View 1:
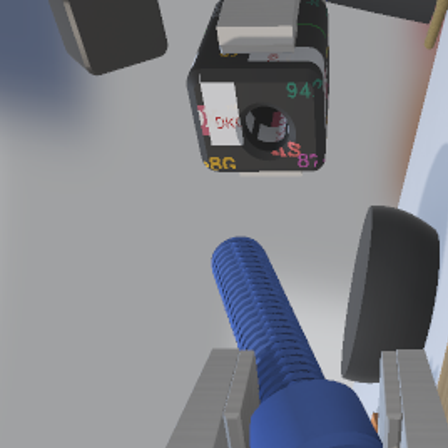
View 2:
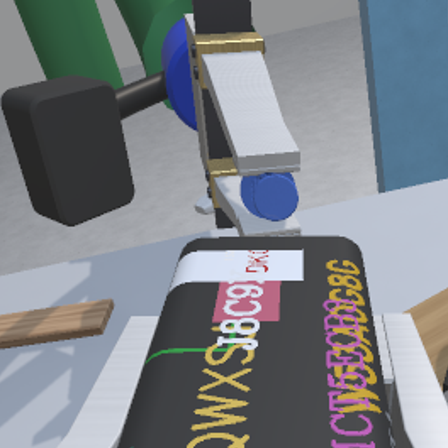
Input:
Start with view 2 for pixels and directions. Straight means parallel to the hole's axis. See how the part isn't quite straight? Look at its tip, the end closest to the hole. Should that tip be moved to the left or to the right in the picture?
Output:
Left

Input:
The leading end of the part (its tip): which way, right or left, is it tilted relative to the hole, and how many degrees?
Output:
Right, 4°

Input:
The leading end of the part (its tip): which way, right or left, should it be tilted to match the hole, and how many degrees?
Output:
Left, 4°

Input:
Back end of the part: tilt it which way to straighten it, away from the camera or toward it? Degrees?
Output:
Toward the camera, 20°

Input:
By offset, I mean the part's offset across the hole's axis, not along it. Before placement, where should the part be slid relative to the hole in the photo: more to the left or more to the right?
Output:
It should be slid more to the right.

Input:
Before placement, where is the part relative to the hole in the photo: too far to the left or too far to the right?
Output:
It's too far to the left.
